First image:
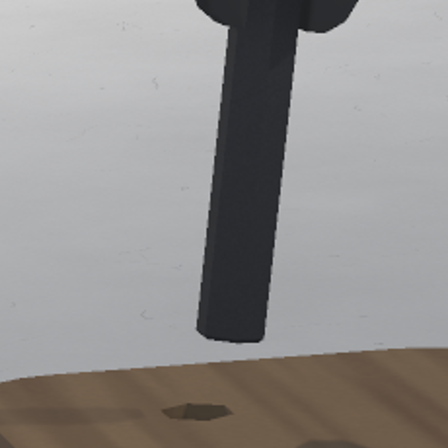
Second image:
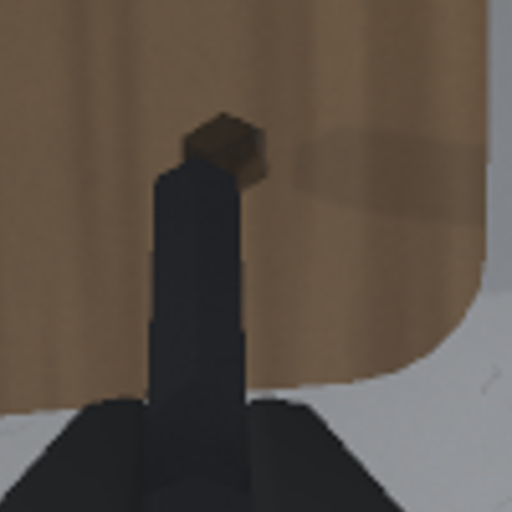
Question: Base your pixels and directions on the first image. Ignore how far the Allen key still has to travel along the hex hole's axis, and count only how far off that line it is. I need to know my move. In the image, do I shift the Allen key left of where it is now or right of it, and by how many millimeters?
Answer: Left of it, 3 mm
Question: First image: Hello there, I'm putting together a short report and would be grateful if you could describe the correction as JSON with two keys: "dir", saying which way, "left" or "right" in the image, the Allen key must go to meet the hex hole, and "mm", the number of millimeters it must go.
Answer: {"dir": "left", "mm": 3}
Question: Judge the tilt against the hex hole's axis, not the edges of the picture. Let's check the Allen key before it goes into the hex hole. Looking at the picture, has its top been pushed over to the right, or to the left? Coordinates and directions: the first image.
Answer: Right
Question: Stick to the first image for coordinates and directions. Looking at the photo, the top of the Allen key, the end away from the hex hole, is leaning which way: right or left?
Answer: right
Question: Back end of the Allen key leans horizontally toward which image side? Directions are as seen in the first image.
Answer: Right
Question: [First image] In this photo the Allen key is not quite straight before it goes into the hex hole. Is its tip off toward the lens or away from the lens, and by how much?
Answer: Toward the lens, 4°
